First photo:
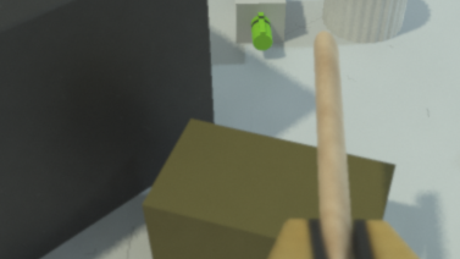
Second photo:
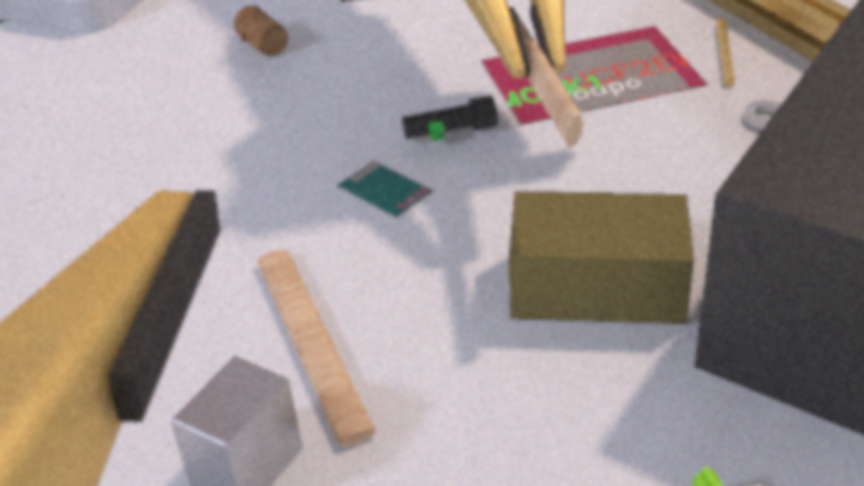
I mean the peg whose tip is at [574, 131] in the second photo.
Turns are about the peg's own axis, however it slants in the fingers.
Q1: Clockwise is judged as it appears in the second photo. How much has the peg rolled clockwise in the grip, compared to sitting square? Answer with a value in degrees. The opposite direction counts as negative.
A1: 12
